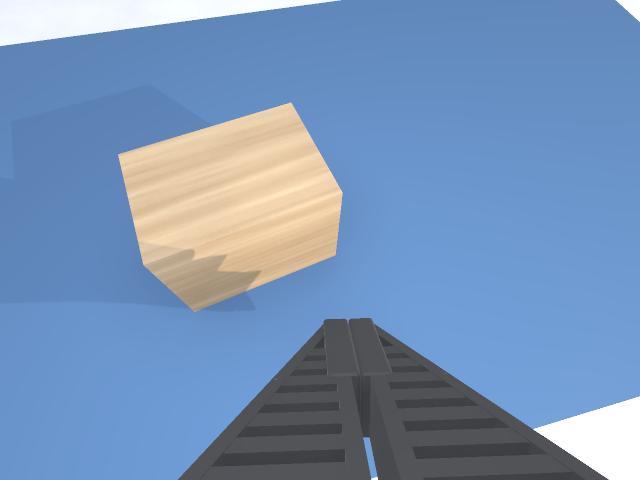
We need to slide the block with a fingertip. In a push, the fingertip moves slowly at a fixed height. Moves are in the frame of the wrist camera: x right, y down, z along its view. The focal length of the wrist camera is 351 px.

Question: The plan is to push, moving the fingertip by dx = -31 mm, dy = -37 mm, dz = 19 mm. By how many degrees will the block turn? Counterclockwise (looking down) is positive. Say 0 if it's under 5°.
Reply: 0

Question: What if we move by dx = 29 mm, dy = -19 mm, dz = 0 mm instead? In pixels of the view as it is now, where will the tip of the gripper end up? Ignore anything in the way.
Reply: (444, 282)

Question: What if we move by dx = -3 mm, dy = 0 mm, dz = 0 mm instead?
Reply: (336, 344)

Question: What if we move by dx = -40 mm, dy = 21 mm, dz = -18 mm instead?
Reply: (192, 450)

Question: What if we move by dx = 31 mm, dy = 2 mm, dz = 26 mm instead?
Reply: (423, 328)

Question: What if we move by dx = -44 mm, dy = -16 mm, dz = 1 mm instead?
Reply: (204, 291)

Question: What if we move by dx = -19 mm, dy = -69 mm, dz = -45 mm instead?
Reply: (259, 20)
